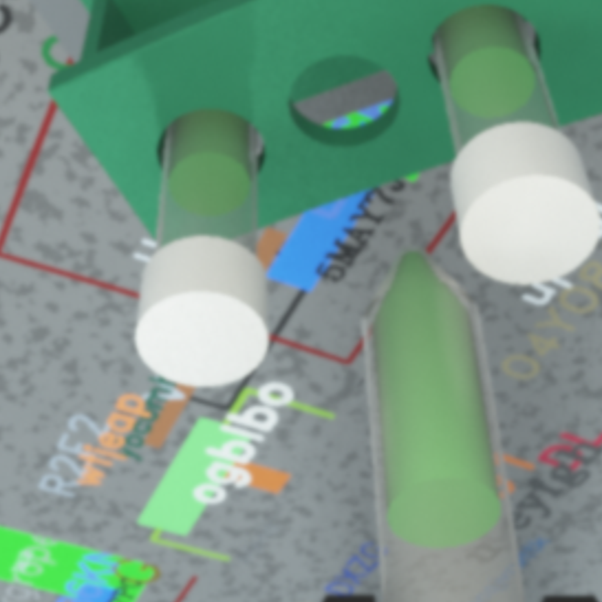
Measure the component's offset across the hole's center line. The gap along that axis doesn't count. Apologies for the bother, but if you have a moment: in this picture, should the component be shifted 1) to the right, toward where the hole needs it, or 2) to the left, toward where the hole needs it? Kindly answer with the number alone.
2

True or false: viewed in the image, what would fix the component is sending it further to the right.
False

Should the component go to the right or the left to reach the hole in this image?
The left
